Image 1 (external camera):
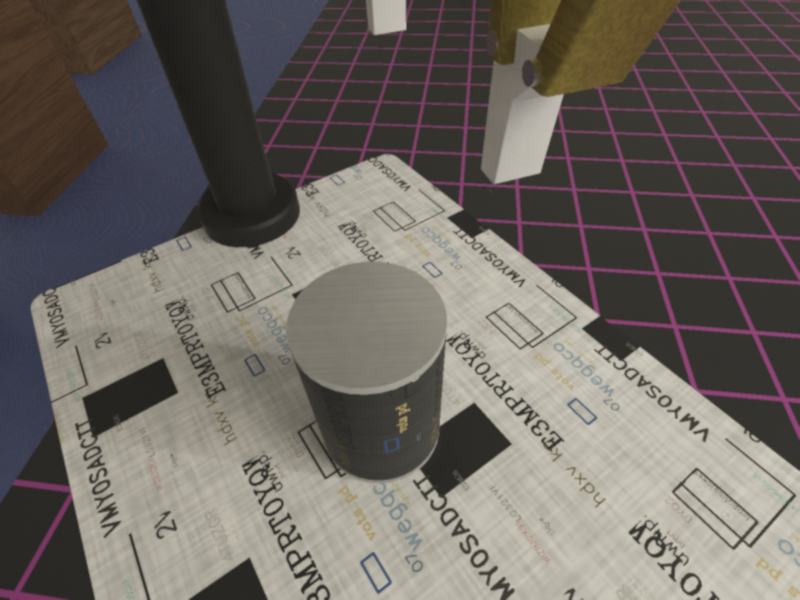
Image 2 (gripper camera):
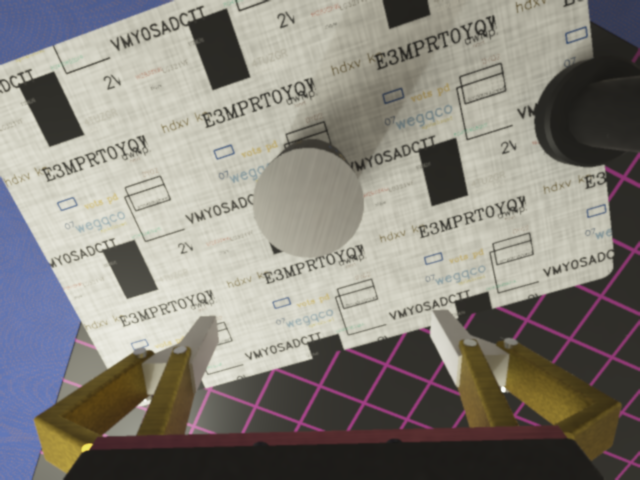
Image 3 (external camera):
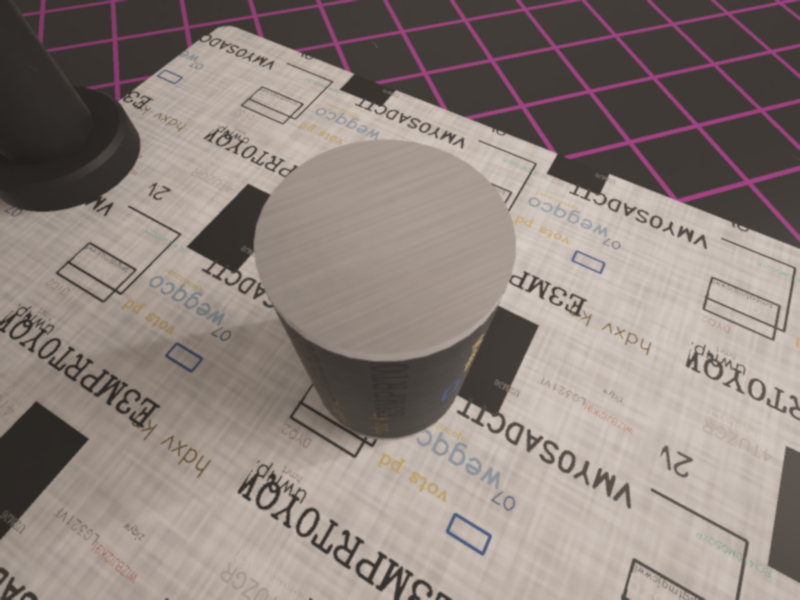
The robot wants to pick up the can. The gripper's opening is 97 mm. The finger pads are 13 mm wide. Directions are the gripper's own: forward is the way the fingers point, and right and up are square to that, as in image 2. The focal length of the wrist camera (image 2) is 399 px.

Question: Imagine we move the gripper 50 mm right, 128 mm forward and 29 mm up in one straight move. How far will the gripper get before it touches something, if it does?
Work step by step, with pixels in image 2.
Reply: Path of the gripper's tip: (324, 326) to (389, 202)
Height above the table: 208 mm to 80 mm
After 109 mm, a finger hits the can at (306, 213).
Answer: About 109 mm
